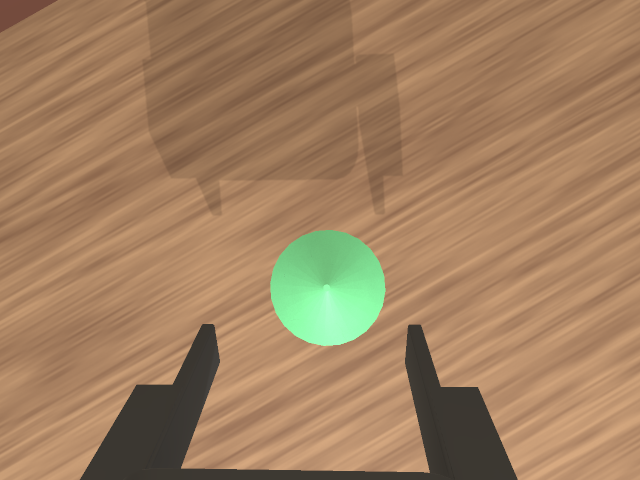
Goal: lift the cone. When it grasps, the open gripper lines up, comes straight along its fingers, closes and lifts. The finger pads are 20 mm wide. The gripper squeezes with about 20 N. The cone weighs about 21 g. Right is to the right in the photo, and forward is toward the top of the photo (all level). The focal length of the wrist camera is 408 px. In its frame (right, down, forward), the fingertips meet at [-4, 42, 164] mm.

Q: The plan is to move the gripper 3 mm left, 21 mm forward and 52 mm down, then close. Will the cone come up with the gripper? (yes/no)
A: no

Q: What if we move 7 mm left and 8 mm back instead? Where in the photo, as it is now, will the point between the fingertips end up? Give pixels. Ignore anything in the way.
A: [294, 365]

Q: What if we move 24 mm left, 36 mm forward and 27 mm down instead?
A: [264, 258]

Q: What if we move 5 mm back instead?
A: [311, 356]

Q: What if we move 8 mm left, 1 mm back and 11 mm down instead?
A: [292, 343]

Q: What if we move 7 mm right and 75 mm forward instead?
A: [327, 162]

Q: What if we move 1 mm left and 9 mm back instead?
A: [307, 365]

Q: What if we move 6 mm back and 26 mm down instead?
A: [314, 348]
